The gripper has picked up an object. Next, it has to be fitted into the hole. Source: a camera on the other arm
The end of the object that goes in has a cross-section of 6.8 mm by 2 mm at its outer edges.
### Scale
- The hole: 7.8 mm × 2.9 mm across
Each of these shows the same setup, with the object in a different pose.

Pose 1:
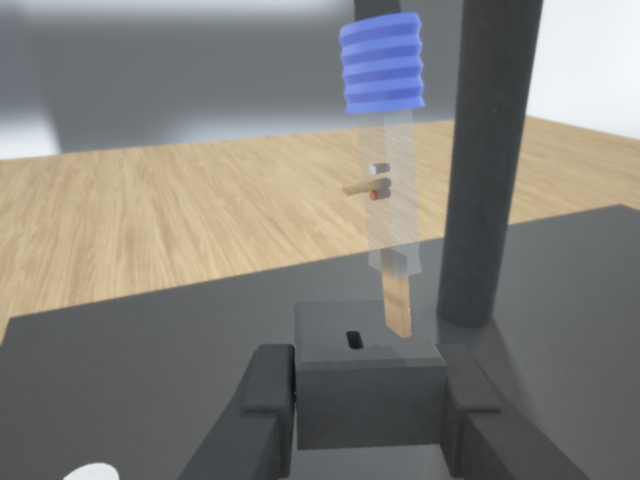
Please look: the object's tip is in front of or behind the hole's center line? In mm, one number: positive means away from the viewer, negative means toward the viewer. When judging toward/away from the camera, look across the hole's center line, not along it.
-4.0
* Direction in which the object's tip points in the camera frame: [0.11, 0.95, 0.29]

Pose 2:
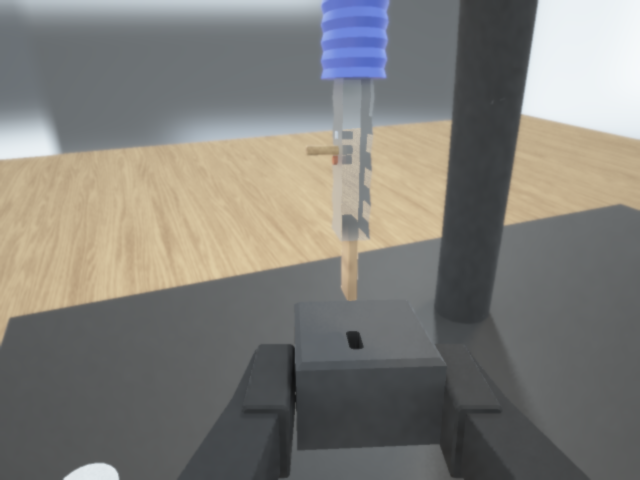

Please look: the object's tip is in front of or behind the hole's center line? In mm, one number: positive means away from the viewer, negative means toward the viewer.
1.2
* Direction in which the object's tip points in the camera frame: [0.00, 0.96, 0.29]

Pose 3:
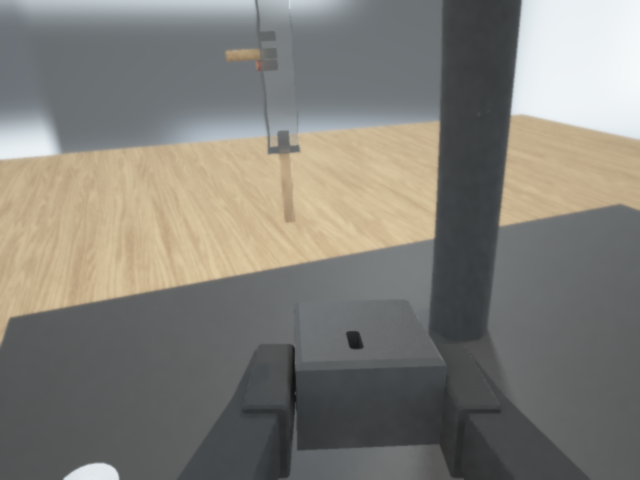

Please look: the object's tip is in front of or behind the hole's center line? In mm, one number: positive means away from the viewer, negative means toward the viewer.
-1.2
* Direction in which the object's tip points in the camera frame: [0.06, 0.95, 0.32]

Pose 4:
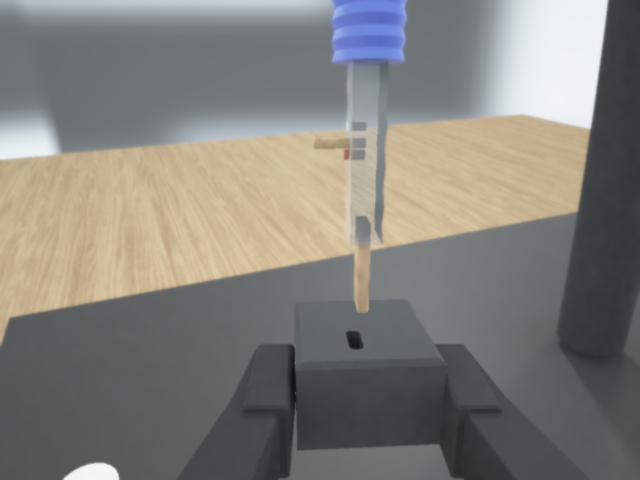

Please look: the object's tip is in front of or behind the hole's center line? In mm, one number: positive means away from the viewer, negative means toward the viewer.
-8.5
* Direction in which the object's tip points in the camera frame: [0.00, 0.96, 0.29]

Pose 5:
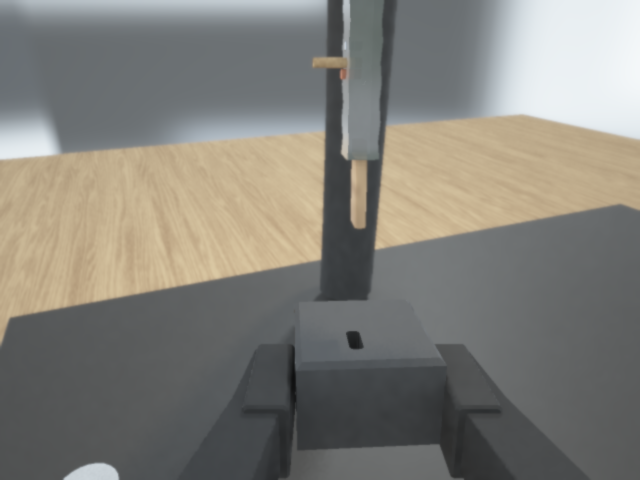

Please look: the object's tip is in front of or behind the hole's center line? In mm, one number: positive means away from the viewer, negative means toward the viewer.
0.0
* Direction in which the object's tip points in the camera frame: [0.00, 0.96, 0.29]
